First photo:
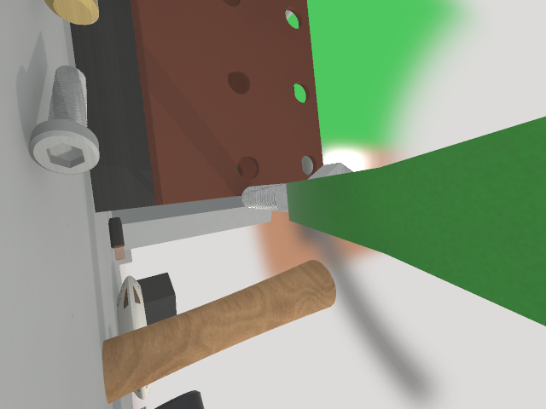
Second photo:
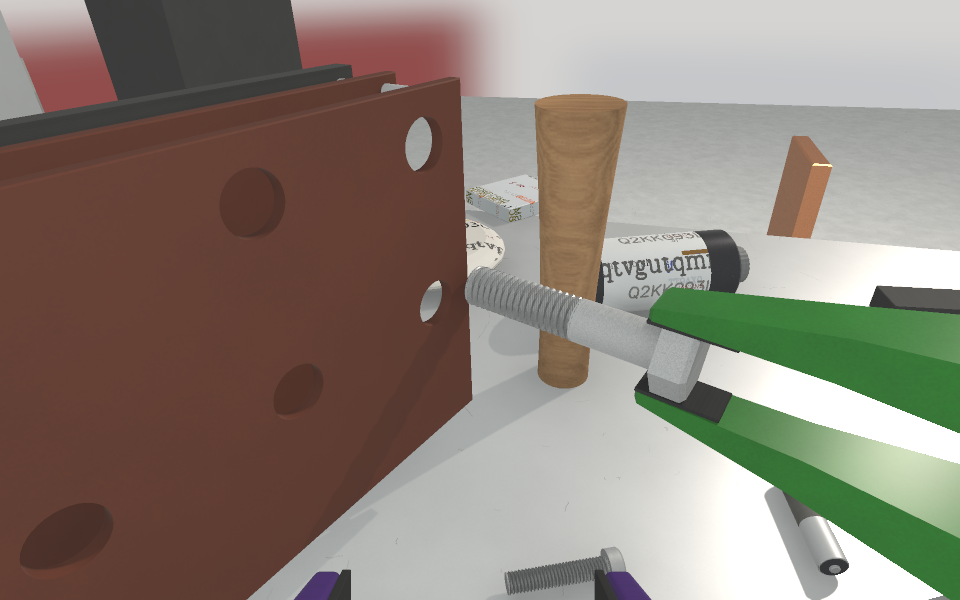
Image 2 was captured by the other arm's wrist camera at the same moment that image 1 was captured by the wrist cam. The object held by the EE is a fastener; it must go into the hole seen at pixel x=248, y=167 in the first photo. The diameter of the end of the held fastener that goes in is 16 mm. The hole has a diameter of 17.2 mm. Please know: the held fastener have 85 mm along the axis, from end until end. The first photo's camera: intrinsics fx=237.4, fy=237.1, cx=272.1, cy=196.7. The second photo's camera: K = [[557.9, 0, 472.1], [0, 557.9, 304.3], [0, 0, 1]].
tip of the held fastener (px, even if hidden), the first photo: [251, 197]
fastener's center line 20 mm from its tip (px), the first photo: [265, 197]
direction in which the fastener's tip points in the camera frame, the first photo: [-0.52, 0.00, 0.85]
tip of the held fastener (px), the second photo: [475, 284]
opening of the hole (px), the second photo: [436, 303]
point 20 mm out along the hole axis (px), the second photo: [480, 320]
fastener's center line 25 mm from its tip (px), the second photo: [531, 303]
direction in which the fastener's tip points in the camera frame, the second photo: [-0.81, -0.30, 0.50]
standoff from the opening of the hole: 2 mm
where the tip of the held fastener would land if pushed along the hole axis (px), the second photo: [471, 283]
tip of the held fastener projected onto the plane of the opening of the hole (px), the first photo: [250, 197]

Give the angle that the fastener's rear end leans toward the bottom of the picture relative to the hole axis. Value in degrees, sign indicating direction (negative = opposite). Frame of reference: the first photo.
1

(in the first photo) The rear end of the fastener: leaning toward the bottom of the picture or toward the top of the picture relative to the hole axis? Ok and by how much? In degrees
1° down

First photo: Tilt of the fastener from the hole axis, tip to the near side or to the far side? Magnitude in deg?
1° to the far side

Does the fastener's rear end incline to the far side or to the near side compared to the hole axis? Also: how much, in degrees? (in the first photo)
1° to the near side
